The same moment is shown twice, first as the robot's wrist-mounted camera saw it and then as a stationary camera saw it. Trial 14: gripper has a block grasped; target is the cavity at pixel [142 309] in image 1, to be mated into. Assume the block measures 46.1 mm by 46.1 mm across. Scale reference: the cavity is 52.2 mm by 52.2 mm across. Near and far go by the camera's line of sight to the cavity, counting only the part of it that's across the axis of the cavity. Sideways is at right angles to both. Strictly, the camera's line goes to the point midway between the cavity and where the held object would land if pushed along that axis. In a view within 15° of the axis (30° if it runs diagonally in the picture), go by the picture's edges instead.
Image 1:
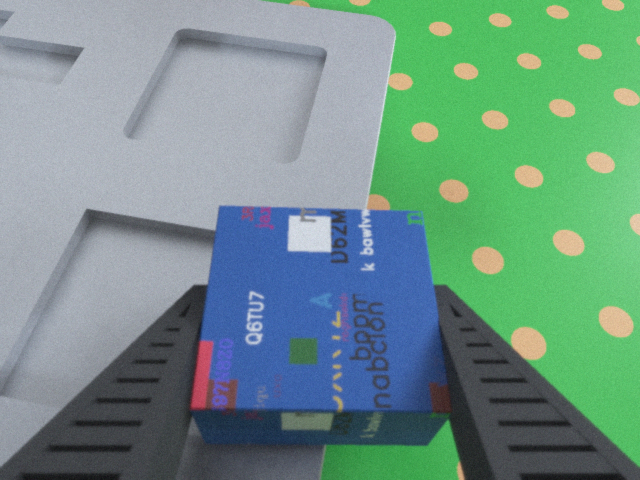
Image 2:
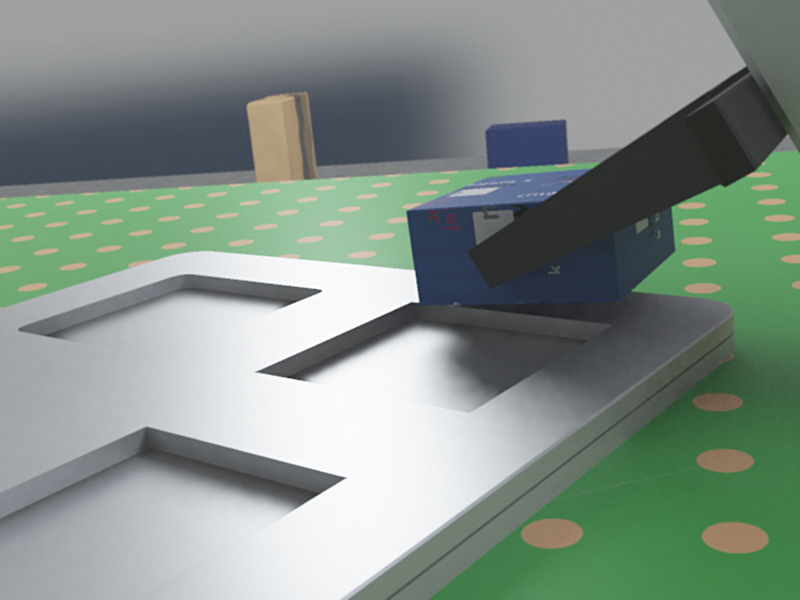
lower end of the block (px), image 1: [317, 342]
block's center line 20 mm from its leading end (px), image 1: [321, 300]
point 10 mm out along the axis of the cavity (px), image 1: [130, 291]
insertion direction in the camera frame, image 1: [-0.02, 0.54, 0.84]
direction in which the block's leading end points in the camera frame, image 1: [-0.05, 0.59, 0.81]
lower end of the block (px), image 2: [551, 278]
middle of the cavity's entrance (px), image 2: [435, 348]
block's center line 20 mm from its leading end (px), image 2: [542, 192]
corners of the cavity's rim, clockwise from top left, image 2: [253, 372], [411, 301], [612, 324], [469, 413]
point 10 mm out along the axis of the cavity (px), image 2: [431, 300]
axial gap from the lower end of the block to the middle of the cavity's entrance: 3 mm
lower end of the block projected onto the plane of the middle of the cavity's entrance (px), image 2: [552, 291]
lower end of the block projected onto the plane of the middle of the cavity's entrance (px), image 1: [316, 347]
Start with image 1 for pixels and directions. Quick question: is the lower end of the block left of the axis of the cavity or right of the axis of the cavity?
right
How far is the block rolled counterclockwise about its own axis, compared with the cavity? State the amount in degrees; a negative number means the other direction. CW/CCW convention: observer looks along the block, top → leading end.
+10.6
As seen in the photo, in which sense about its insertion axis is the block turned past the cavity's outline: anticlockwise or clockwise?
anticlockwise
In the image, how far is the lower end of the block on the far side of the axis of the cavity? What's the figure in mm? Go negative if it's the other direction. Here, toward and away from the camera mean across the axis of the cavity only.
-24
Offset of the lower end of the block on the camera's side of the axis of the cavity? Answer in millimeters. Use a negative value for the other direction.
+24
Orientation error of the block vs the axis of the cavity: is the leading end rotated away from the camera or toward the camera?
toward
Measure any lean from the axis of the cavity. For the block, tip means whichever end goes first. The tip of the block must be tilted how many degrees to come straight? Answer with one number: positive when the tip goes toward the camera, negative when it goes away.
-2.8°
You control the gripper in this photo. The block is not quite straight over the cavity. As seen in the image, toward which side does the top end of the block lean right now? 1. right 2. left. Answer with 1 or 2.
1
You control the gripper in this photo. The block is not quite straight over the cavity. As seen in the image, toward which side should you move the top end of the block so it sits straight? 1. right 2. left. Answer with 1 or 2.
2
